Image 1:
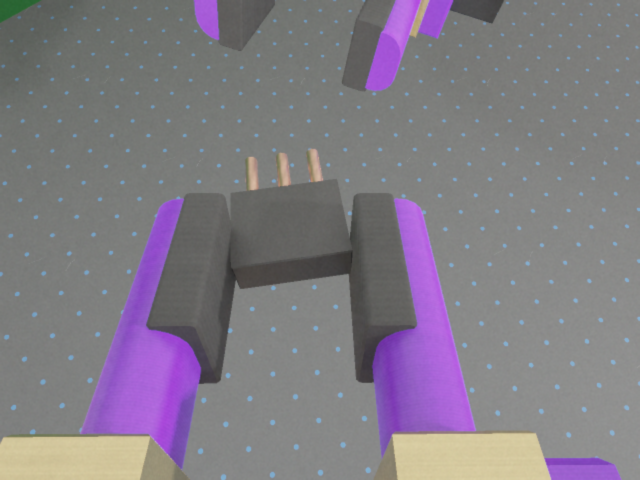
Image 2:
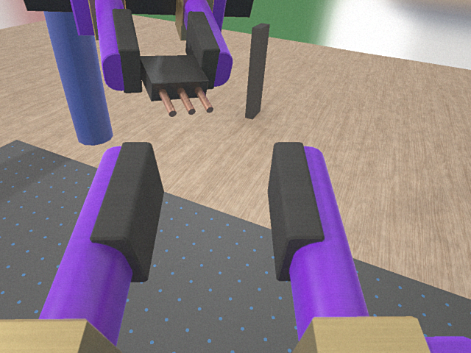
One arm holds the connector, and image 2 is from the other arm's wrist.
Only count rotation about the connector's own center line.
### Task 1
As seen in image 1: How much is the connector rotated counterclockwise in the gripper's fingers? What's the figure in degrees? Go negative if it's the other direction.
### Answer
+3.7

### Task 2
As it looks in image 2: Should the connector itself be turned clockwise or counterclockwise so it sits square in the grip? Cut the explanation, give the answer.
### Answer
Counterclockwise

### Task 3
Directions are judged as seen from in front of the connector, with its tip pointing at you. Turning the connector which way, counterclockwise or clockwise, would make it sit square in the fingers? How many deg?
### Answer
Counterclockwise, 3.7 degrees
